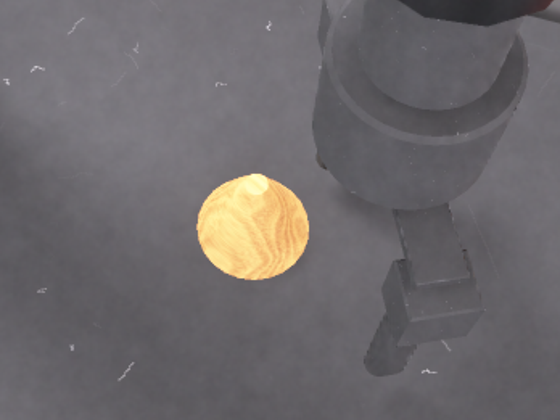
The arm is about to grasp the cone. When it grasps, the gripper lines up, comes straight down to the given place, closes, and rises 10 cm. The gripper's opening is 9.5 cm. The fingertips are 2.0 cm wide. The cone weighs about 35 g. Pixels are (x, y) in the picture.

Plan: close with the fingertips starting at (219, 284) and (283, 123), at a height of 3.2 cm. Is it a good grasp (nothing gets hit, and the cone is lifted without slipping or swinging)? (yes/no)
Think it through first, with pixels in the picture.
Way in: clear.
The fingers overlap it by 2.1 cm from their tips.
Width at the pads: 2.9 cm
Once gripped, the pads press on it about 25° from head-on.
Weight: about 35 g
Center of mass: (254, 214), 0.1 cm horizontally from the middle of where it's gripped
The pads can hold that.
Answer: yes
